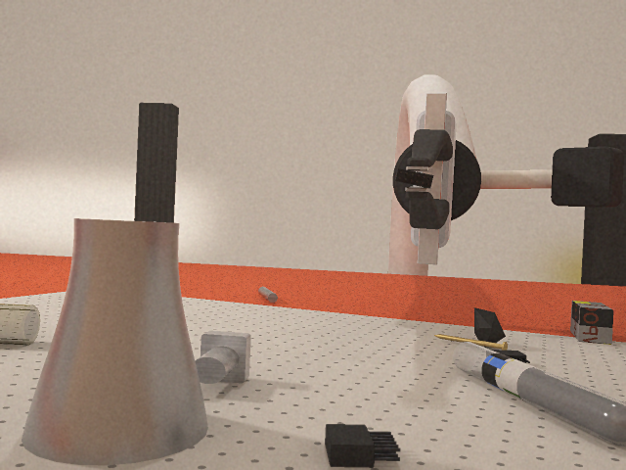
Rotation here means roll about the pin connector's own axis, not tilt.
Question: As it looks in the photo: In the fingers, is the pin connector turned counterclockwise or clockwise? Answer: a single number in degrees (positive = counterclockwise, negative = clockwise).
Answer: -10

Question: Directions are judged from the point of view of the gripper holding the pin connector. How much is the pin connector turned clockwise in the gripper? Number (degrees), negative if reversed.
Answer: -10
